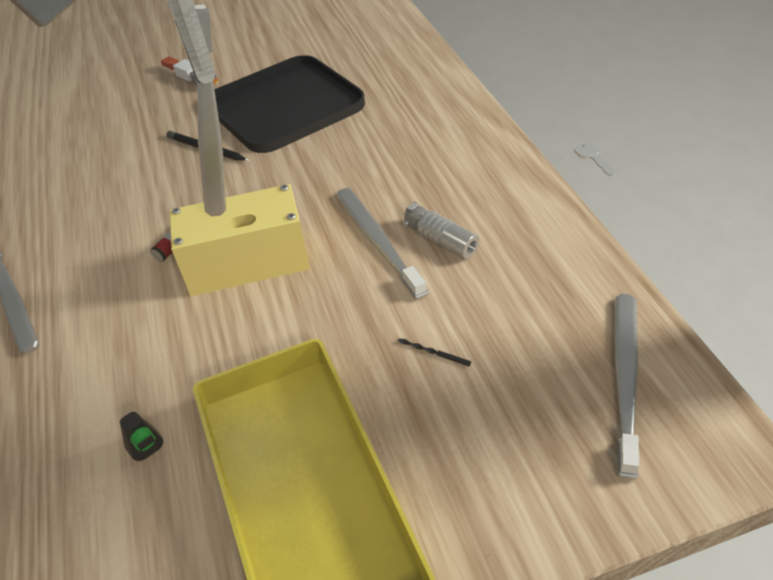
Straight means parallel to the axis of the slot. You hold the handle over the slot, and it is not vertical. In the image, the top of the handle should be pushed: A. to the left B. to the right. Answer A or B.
A
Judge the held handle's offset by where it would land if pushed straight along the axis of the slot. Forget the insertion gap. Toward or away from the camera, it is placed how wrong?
Too much toward the camera
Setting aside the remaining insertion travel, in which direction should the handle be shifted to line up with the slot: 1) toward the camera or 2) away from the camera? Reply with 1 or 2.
2
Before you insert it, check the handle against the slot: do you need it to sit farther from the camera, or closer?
Farther
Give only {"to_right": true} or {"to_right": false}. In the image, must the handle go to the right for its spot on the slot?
{"to_right": true}
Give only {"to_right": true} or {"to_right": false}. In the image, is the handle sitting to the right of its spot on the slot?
{"to_right": false}
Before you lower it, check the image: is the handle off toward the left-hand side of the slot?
Yes
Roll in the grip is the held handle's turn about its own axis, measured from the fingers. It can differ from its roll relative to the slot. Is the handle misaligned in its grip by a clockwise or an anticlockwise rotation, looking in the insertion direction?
Clockwise
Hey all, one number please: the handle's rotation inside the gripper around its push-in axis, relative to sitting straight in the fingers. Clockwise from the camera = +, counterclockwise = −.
7.6°
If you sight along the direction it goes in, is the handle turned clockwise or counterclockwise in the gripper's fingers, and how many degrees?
Clockwise, 7.6 degrees
